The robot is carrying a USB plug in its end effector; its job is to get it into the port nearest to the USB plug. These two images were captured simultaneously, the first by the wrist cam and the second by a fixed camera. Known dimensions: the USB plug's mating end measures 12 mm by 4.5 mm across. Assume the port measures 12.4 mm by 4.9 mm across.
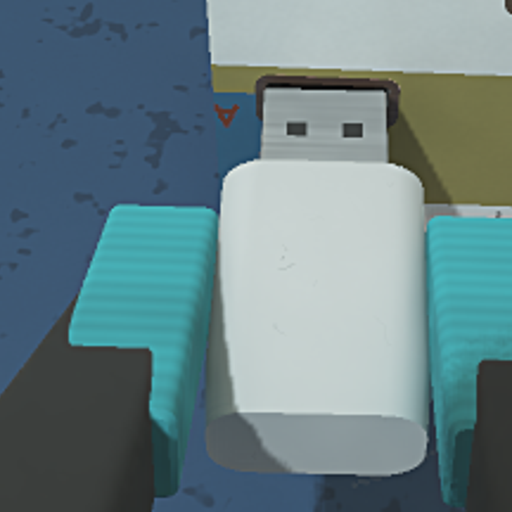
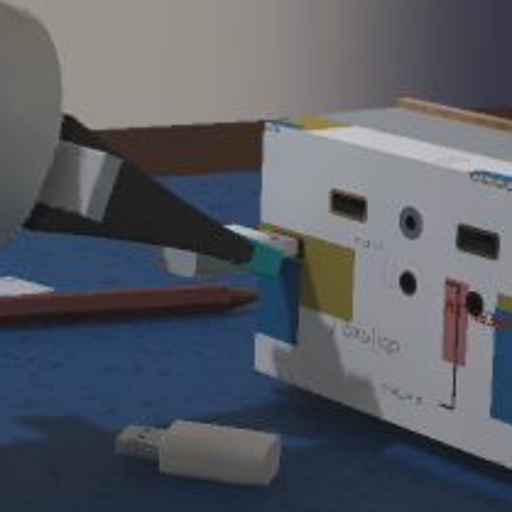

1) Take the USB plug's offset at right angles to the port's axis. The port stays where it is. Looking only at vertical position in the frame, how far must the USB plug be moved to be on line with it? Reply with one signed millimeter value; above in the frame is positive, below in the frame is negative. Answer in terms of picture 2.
-1 mm
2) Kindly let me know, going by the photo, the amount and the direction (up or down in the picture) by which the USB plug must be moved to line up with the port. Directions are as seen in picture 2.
Down, 1 mm
